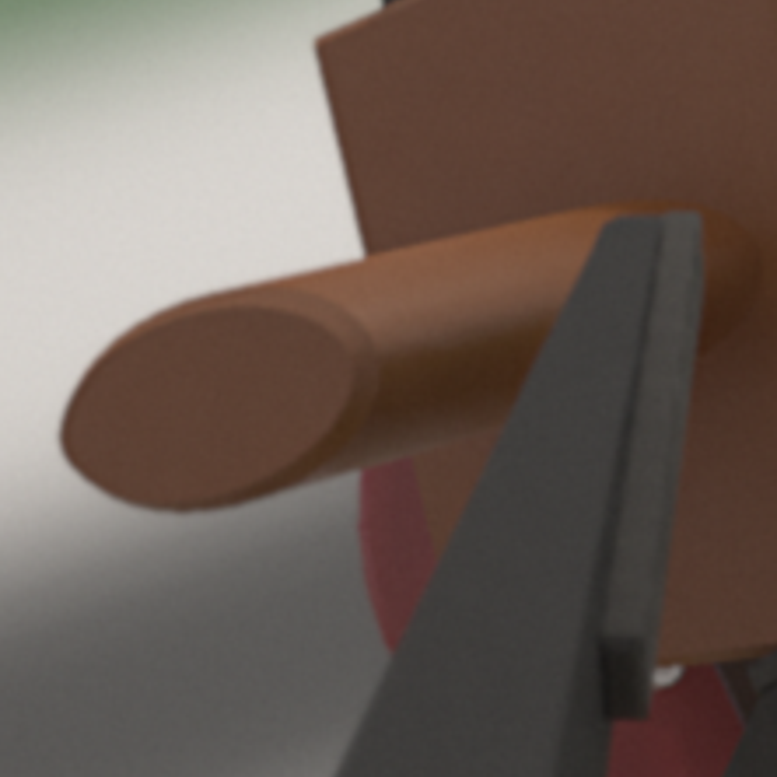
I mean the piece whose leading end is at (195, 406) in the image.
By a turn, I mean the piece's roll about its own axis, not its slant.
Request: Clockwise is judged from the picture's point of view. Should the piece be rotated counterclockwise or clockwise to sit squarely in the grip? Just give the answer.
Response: Counterclockwise
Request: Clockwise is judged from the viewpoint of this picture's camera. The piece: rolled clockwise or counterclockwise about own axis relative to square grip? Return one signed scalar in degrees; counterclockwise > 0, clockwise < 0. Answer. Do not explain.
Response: -17.4
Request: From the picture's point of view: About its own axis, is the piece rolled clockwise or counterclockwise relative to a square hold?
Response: Clockwise
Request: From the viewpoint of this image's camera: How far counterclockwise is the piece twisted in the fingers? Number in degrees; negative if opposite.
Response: -17.4
